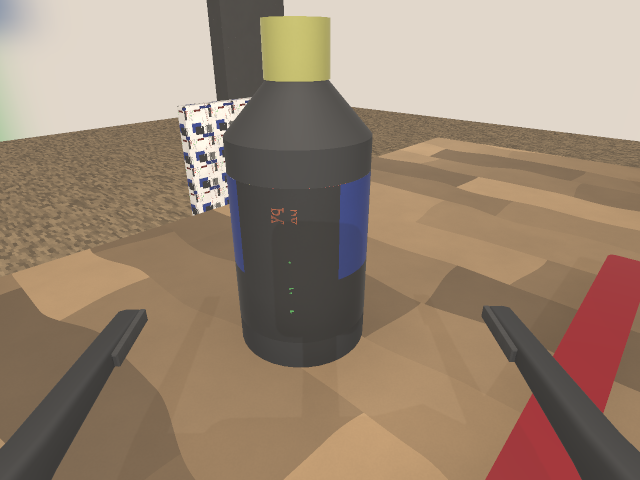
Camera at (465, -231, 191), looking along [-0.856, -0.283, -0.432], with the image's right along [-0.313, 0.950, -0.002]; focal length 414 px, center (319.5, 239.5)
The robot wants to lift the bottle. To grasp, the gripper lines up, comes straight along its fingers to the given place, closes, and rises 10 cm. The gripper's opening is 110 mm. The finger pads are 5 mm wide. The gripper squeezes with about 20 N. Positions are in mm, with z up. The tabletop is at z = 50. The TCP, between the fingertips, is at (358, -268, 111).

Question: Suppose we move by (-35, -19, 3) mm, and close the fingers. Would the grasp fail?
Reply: Yes

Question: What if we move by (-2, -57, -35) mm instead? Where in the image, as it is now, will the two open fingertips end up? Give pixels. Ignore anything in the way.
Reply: (48, 356) and (319, 353)

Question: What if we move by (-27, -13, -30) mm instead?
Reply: (177, 330) and (435, 327)

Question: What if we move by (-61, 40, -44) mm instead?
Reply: (320, 333) and (552, 331)

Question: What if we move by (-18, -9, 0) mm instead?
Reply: (160, 282) and (456, 279)
